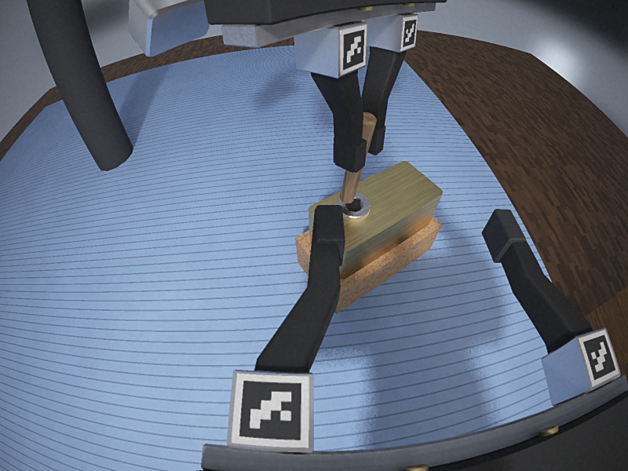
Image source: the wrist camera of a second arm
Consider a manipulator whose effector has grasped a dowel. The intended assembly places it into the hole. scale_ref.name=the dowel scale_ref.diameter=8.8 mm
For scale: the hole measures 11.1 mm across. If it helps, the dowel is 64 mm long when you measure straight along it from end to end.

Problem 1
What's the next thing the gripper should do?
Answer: Tilt the dowel's tail end 5 degrees left and 8 degrees to the far side, pivoting on its tip. Shift the dowel 5 mm right. Then slide it straight in.
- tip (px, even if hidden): (346, 198)
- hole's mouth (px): (353, 204)
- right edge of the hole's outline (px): (362, 205)
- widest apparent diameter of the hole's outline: 18 px
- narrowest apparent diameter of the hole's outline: 13 px
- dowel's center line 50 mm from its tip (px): (361, 138)
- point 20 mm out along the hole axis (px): (356, 180)
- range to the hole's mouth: 18.4 cm
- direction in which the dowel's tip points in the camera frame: [-0.06, 0.46, 0.89]
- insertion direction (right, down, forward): [0.02, 0.59, 0.81]
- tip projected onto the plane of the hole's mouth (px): (346, 203)
